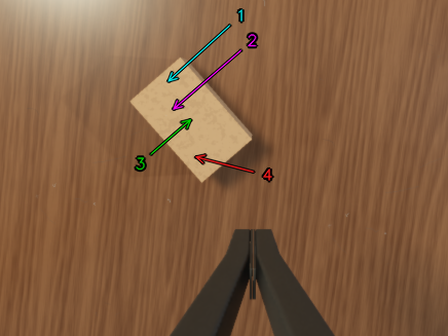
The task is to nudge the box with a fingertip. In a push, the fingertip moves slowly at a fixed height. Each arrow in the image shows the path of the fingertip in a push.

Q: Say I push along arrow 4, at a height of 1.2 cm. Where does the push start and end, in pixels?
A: From (253, 171) to (196, 157)

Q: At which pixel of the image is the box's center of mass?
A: (194, 118)

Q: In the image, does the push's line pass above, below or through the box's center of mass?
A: Below it

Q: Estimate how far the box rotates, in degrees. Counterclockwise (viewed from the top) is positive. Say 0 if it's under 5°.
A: -26
